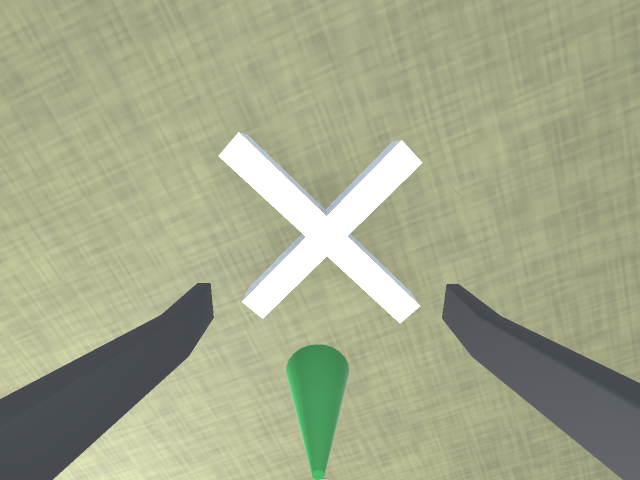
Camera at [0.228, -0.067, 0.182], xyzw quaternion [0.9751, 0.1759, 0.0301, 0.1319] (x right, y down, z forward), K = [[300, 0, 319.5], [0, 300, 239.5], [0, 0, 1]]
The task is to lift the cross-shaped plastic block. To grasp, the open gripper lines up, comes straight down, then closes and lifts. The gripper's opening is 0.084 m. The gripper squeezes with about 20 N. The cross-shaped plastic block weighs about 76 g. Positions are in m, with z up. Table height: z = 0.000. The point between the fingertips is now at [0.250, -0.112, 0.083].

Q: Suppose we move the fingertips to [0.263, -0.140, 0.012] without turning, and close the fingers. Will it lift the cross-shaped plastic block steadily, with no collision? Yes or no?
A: No
